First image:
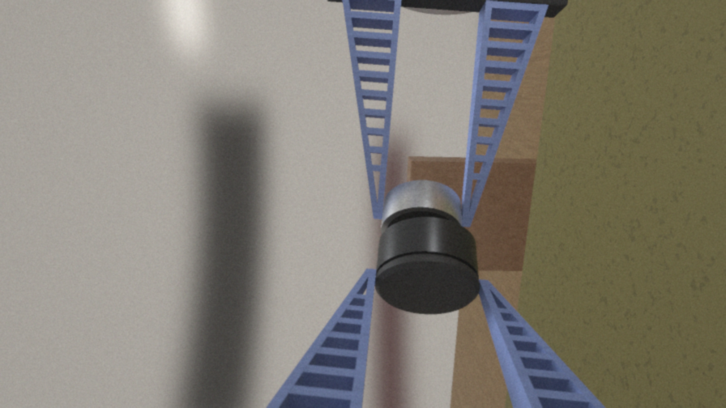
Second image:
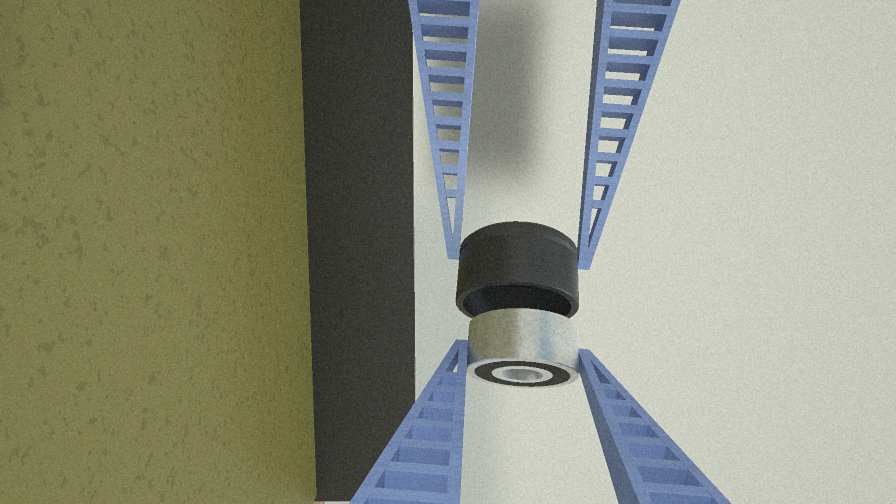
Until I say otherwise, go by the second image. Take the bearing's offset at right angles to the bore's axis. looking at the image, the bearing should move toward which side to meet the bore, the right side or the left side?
the left side
